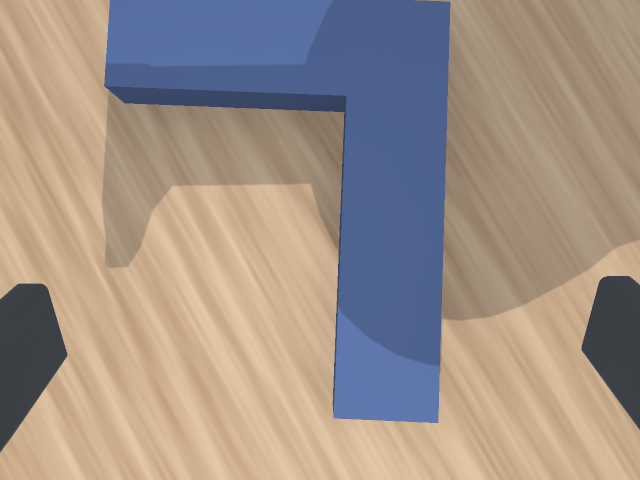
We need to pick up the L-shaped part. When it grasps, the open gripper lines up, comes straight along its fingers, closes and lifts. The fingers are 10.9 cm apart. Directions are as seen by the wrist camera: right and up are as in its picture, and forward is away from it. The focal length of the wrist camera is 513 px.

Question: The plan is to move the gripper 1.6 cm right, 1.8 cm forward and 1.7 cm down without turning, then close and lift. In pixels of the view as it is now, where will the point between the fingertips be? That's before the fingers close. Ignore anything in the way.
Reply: [390, 376]

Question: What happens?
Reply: It's held firmly, and lifts cleanly.
